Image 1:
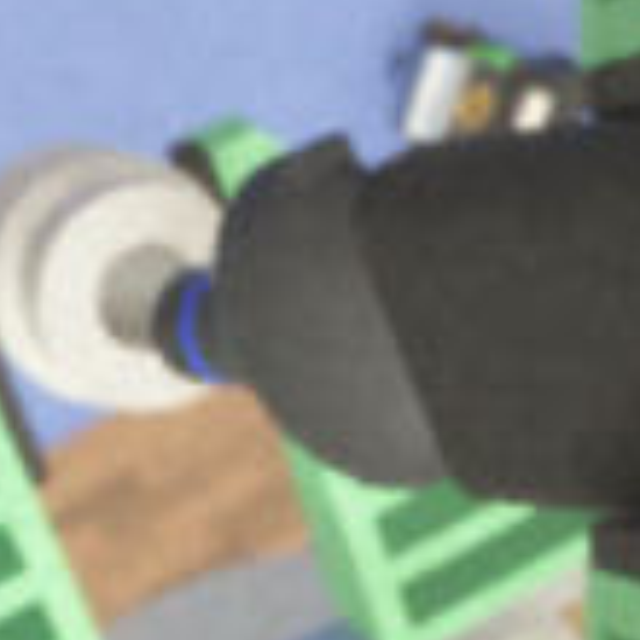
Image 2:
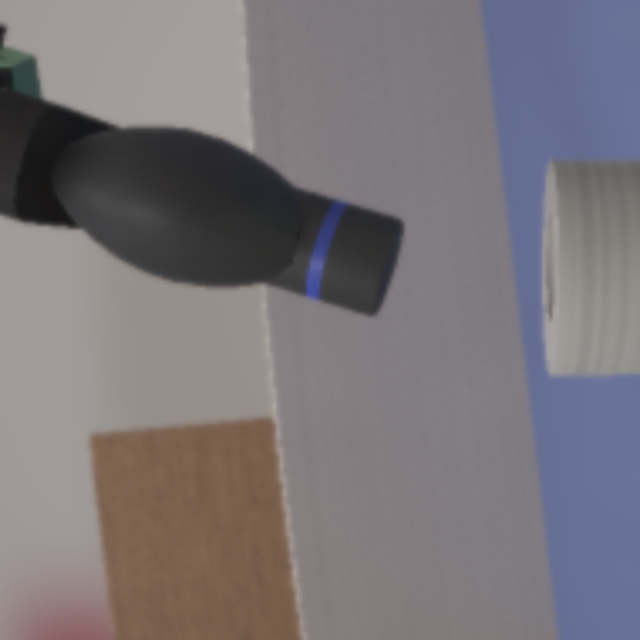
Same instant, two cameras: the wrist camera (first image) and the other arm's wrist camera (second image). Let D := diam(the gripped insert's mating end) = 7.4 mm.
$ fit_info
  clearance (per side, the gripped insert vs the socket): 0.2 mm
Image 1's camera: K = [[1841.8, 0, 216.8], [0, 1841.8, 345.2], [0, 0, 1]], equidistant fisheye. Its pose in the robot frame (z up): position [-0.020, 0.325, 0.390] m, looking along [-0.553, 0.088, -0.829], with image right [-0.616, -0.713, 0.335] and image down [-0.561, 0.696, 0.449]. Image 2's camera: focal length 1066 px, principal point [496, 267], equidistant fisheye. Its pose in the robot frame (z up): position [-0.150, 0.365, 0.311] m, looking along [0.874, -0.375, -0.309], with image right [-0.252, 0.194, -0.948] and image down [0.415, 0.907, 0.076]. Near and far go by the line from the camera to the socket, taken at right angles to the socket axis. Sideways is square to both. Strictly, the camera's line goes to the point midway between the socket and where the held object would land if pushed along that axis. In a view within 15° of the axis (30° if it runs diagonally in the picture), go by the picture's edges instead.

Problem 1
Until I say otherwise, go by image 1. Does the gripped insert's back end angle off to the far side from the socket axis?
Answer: Yes

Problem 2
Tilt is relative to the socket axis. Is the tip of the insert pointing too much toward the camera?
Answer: Yes

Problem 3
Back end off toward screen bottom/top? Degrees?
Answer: Toward screen top, 15°

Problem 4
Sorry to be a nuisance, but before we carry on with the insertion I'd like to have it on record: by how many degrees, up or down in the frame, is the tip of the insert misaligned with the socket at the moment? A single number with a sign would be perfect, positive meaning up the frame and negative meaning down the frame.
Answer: -15°

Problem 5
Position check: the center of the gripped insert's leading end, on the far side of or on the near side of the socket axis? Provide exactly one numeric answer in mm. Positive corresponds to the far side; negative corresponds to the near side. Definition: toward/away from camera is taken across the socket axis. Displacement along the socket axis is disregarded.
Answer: -0.1

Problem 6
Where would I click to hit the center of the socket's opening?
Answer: [149, 298]

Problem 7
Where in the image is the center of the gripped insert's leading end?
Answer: [198, 324]

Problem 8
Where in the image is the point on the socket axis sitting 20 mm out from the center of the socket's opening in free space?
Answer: [245, 349]

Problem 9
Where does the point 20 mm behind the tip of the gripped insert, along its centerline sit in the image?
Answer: [398, 323]

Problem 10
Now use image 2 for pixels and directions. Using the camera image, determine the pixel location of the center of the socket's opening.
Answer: [550, 267]

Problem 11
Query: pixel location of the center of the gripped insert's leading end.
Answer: [389, 268]

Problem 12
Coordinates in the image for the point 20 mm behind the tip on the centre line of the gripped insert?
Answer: [136, 190]

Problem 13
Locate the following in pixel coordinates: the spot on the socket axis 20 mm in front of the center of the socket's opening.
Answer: [271, 267]

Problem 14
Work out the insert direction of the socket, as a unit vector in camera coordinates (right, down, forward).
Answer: [1.00, 0.00, 0.03]

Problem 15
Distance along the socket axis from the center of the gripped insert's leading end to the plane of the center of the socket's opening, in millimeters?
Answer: 11.5 mm

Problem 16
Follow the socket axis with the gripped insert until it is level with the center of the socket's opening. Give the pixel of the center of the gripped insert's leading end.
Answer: [550, 268]

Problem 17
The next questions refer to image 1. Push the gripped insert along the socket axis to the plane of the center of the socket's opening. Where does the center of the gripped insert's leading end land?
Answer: [147, 297]
